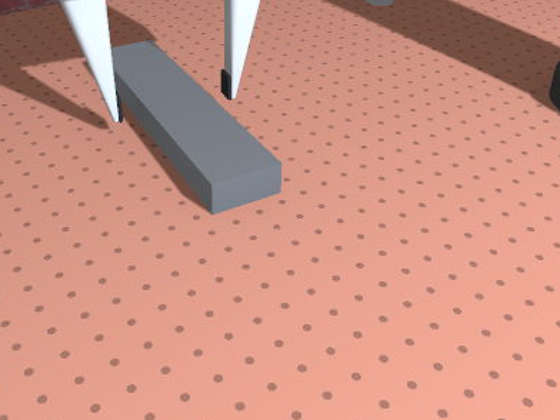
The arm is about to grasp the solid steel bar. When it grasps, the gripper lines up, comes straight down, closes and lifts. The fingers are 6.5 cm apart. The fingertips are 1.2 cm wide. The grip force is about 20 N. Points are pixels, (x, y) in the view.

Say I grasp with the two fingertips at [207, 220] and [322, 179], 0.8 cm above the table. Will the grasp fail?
Yes
